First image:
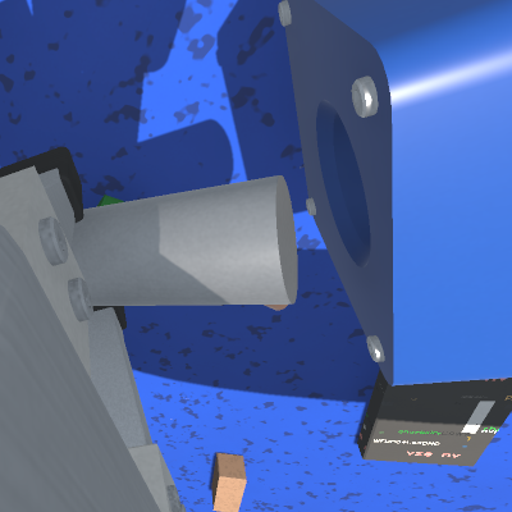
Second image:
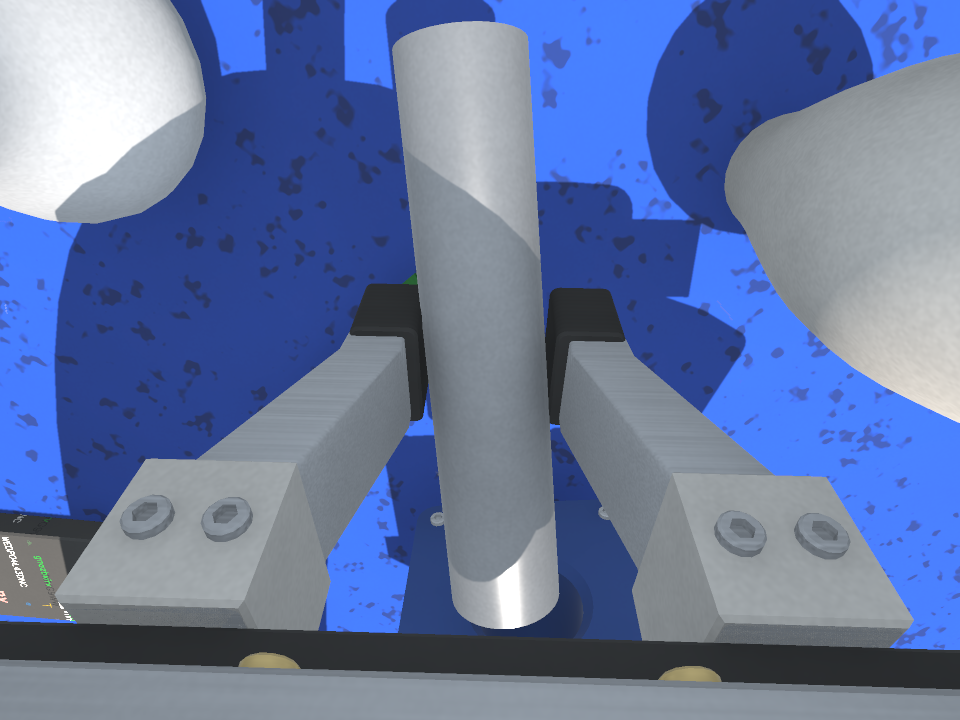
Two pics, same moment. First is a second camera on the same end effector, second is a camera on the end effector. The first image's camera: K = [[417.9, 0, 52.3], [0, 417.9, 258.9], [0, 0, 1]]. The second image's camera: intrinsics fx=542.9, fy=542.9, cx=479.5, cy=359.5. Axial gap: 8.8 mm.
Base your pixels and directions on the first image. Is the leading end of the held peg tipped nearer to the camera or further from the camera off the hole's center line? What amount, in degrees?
Nearer, 11°

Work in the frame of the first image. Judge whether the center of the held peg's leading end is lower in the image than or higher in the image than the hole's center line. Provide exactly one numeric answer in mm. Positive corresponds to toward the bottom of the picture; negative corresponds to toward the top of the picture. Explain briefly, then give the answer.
Leading end at (288, 239), hole at (340, 184)
Gap along the axis ≈ 8.8 mm
Pushed straight in, it lands at (351, 226)
Its miss has a component of 43.1 px toward the bottom of the picture
Scale that way ≈ 6.44 px/mm
Offset = 43.1 / 6.44 = 6.7 mm
Answer: 6.7

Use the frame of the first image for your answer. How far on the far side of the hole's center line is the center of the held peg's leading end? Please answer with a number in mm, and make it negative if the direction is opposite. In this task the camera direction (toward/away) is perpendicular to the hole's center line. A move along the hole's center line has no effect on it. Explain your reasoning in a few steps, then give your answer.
The first image: leading end at (288, 239), hole at (340, 184)
The second image: leading end at (505, 590), hole at (529, 600)
Let g be the gap along the axis, d the offset away from the first image's camera, and s the offset downward in the first image
s ≈ 6.7 mm
In the first image it looks 8.4 mm out along the axis: 0.98 g + 0.17 d - 0.01 s = 8.4
In the second image it looks -4.6 mm across the axis (right is positive): -0.63 d - 0.77 s = -4.6
Solving: g = 8.8 mm, d = -0.9 mm
Answer: -0.9

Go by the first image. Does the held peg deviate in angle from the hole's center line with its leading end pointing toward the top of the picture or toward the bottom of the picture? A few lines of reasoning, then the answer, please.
Leading end at (288, 239)
30 mm back along its center line: (122, 254)
If it were straight, that would be at (114, 275)
The difference has a component of 18.3 px toward the top of the picture
At about 5.01 px/mm, that's 18.3 / 5.01 = 3.7 mm
Its rear end leans asin(3.7 / 30) = 7° that way, so its leading end points toward the bottom of the picture
Answer: Down

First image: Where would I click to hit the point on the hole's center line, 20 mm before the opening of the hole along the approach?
(207, 217)

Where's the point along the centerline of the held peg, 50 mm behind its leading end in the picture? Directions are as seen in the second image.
(484, 342)

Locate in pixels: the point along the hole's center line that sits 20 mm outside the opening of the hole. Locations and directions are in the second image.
(526, 529)

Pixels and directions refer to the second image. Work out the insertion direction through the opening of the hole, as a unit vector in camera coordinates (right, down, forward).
[0.07, 0.89, 0.45]

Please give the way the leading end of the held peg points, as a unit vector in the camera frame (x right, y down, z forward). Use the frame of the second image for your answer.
[0.08, 0.97, 0.23]

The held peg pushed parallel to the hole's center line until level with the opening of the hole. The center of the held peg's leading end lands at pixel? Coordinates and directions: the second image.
(507, 620)

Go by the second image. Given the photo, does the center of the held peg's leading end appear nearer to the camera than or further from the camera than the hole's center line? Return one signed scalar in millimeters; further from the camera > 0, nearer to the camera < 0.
-4.8

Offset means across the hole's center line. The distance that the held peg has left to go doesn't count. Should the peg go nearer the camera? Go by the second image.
No
